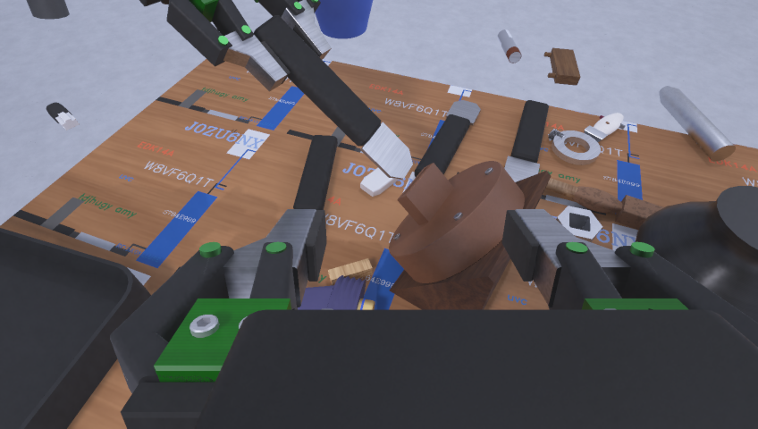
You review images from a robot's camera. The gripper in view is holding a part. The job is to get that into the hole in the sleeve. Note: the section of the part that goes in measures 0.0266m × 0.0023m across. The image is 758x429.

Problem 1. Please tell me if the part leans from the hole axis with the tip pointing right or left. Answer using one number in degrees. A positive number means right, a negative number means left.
+5
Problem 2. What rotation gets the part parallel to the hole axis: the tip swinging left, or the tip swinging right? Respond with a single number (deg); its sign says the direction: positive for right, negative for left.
-5
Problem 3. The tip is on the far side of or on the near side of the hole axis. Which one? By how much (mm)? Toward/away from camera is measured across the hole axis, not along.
Can't tell exactly from this view: probably between 5.0 mm to the near side and 8.0 mm to the far side. I'd look again from closer, or from another side.
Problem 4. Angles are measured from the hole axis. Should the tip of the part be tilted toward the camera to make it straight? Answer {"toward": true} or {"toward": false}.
{"toward": true}
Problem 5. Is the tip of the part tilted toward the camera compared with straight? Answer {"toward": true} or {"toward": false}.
{"toward": false}
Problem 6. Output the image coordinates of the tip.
[407, 171]
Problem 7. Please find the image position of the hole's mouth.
[415, 180]
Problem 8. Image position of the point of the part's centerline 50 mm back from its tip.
[349, 113]
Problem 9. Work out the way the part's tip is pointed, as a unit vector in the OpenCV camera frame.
[0.70, 0.66, 0.27]
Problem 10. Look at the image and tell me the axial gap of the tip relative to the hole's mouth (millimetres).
6.9 mm
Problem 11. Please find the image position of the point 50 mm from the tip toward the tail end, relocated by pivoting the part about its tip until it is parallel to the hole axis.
[354, 108]
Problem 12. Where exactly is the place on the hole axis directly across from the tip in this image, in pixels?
[408, 172]
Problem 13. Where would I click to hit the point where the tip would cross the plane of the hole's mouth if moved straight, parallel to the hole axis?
[414, 180]
